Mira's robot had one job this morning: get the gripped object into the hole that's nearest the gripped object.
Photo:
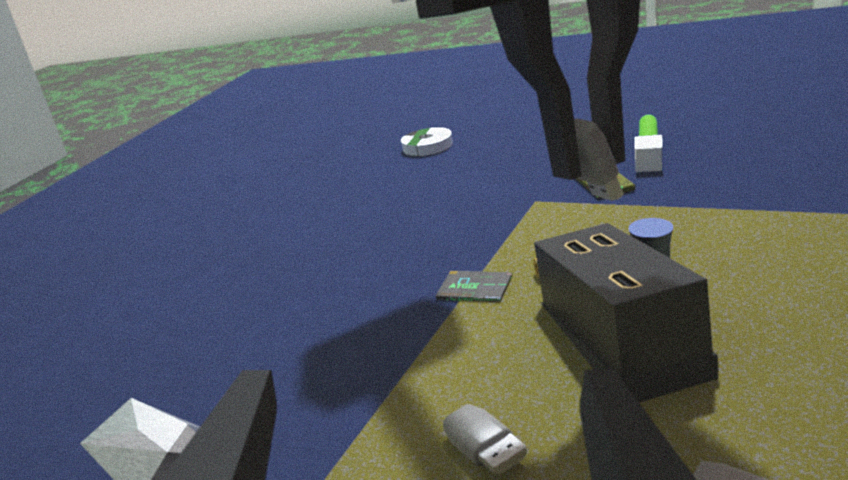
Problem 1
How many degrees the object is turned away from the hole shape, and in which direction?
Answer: 15° counterclockwise
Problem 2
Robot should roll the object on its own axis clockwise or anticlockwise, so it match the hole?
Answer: clockwise
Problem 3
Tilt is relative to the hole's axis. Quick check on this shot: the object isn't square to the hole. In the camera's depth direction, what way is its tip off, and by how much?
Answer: Away from the camera, 19°
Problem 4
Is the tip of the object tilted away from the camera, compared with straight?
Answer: Yes
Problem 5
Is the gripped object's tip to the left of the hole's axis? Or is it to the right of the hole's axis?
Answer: Left
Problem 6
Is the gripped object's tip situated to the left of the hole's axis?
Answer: Yes
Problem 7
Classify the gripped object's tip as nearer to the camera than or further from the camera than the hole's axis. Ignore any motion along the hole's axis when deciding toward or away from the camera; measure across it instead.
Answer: Further
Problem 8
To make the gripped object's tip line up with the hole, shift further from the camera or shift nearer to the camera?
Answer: Nearer
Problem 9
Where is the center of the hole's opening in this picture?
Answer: (623, 280)
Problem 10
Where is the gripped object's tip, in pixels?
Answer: (605, 194)
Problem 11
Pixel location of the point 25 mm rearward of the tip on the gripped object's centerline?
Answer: (582, 138)
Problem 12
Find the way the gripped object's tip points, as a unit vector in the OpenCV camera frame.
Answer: [0.45, 0.73, 0.52]
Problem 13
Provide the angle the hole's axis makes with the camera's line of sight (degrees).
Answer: 66°
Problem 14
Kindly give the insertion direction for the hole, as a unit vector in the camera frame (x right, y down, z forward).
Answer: [0.19, 0.93, 0.31]
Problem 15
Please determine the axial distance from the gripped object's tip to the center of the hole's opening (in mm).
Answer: 31.7 mm
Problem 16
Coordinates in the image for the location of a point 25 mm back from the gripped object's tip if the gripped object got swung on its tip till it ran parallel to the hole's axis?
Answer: (597, 126)
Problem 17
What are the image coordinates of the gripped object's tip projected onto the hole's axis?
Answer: (613, 197)
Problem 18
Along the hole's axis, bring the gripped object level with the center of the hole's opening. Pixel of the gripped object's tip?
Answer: (615, 274)
